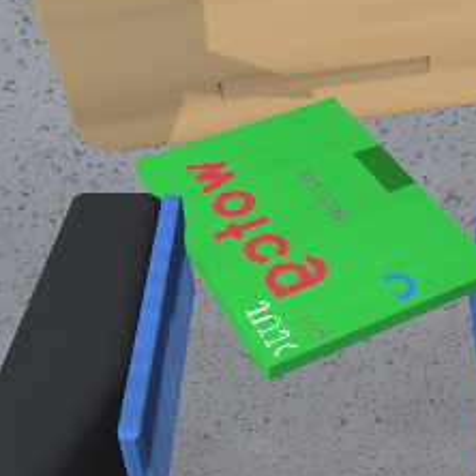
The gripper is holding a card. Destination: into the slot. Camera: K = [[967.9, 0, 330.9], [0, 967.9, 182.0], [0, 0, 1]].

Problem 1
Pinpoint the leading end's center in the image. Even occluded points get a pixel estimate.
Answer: (238, 133)
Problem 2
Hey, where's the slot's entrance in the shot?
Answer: (324, 78)
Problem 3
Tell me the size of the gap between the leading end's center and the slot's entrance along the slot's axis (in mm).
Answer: 6 mm
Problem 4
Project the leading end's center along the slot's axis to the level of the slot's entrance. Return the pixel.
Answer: (237, 100)
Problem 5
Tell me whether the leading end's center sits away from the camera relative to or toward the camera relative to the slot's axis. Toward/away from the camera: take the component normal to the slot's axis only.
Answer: Away
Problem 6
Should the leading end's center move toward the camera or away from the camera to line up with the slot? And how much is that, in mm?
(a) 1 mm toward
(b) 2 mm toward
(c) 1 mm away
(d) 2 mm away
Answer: b
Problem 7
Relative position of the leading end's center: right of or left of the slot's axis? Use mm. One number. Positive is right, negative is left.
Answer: -10
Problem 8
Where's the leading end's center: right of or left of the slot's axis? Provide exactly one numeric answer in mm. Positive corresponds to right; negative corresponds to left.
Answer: -10
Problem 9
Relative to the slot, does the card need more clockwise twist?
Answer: No.
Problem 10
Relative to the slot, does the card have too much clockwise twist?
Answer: Yes.
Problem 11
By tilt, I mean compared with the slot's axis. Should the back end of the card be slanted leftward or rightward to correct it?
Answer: It should be slanted leftward.
